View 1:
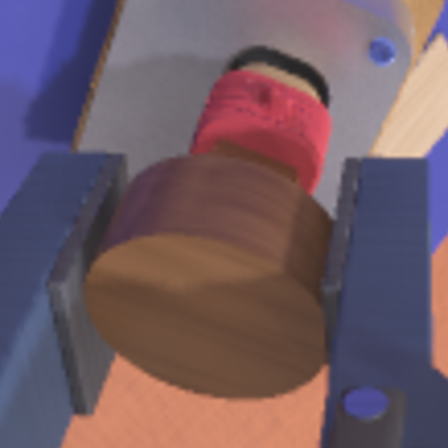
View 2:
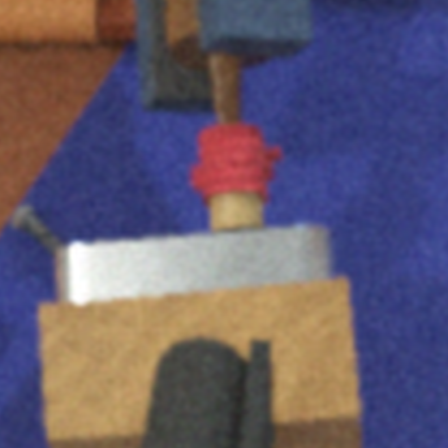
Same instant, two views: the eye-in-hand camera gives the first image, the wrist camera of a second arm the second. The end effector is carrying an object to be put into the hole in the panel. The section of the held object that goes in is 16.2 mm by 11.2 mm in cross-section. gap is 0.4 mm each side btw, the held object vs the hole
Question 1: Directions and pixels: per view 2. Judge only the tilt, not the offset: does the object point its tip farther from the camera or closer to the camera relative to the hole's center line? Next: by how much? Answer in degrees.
0.0 deg
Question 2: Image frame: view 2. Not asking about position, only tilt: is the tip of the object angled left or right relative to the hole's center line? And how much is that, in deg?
0.0 deg
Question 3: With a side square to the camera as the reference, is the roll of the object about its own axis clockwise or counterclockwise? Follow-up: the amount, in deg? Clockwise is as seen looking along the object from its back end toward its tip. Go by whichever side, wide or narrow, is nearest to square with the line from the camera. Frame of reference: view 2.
Can't tell exactly from this view: probably between 13.0 deg clockwise and 15.0 deg counterclockwise. I'd look again from closer, or from another side.
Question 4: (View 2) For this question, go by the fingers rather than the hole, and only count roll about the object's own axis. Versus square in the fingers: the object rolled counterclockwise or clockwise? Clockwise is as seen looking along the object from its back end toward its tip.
Clockwise
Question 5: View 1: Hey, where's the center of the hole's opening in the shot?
(276, 89)
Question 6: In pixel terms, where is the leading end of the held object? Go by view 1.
(274, 98)
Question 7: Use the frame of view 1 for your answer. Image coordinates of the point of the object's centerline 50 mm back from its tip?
(224, 267)
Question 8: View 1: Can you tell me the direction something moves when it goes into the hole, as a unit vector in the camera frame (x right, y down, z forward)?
[0.00, -0.58, 0.82]
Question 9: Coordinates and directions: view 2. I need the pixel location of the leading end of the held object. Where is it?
(238, 233)
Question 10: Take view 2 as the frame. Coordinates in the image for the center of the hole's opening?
(239, 248)
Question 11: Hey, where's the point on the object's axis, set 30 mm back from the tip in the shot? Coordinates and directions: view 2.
(228, 102)
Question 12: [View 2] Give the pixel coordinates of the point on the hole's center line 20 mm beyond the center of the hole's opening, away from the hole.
(233, 160)
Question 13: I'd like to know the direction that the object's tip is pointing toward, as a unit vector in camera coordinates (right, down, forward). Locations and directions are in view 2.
[0.09, 0.98, -0.19]
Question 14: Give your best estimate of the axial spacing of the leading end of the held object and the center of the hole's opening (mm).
3.4 mm
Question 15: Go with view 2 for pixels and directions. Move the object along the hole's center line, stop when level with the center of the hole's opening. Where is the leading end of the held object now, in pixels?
(239, 248)
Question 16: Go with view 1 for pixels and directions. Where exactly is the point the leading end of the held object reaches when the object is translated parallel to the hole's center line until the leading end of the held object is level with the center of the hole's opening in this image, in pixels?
(277, 89)
